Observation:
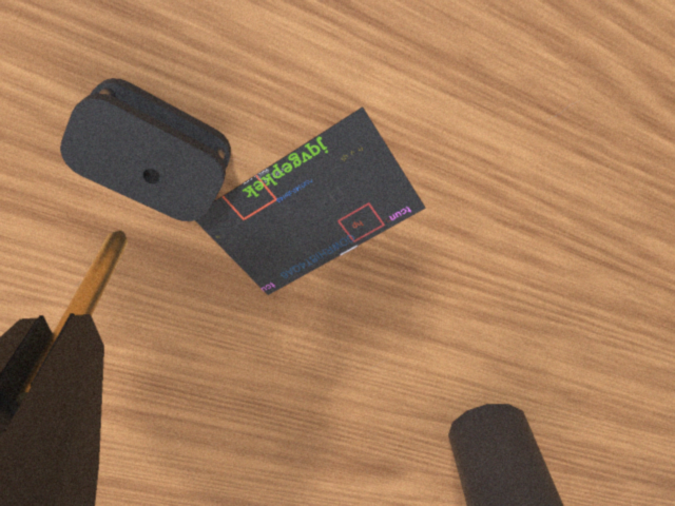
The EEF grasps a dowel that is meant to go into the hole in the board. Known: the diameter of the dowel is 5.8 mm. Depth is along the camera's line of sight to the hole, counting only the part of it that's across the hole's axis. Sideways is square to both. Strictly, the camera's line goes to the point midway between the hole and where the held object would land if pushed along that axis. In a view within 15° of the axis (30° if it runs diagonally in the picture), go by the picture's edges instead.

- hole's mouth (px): (151, 176)
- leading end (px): (120, 233)
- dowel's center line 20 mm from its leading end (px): (98, 275)
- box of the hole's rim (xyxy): [142, 168, 160, 183]
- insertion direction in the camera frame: [-0.06, -0.58, 0.81]
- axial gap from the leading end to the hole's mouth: 37 mm
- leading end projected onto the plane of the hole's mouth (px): (151, 176)
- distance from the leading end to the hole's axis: 0 mm
